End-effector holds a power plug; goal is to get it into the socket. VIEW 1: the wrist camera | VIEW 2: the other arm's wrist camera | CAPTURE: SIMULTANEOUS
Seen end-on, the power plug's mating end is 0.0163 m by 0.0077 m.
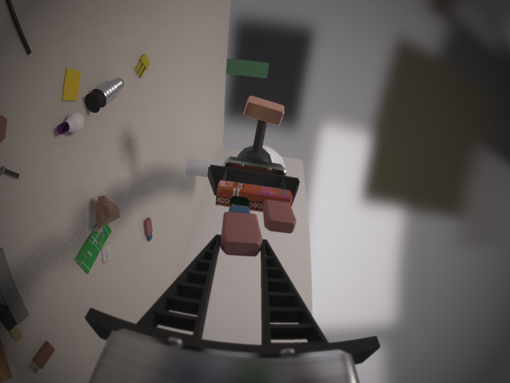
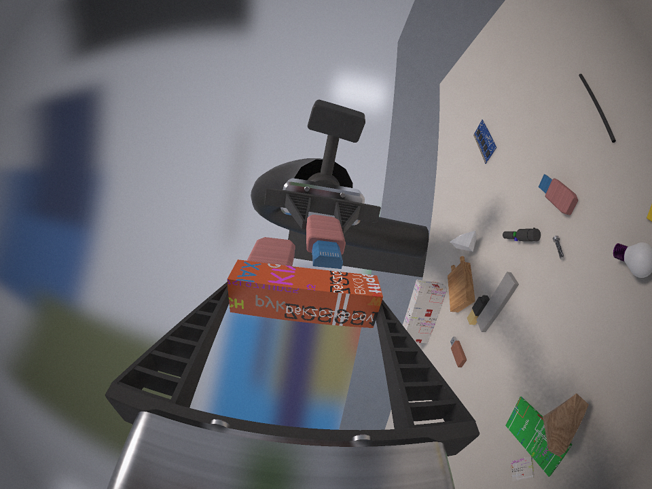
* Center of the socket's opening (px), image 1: x=239, y=201
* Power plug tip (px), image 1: x=239, y=210
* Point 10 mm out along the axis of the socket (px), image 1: x=238, y=205
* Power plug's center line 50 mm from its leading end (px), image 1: x=241, y=244
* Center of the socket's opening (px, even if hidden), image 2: x=330, y=287
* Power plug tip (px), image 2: x=328, y=262
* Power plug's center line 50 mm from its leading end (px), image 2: x=322, y=223
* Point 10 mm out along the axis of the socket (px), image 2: x=330, y=275
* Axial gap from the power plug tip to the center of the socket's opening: 2.15 cm
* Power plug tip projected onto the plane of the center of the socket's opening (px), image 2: x=328, y=284
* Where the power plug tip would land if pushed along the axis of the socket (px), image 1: x=241, y=199
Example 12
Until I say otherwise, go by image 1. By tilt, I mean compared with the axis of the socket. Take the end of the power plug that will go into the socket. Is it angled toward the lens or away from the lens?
Away from the lens
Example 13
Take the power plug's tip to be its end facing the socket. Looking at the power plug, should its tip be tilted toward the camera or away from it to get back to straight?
toward
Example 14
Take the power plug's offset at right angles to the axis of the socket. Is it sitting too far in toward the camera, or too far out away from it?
Too far in toward the camera
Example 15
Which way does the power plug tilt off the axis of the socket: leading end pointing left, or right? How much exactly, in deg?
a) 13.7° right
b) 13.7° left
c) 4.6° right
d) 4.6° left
d
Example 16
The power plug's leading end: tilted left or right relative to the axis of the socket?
Left
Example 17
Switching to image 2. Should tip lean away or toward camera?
toward
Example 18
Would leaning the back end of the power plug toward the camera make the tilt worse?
Yes
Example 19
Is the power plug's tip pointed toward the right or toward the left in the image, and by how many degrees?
Toward the right, 4.2°
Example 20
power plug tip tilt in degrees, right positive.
4.2
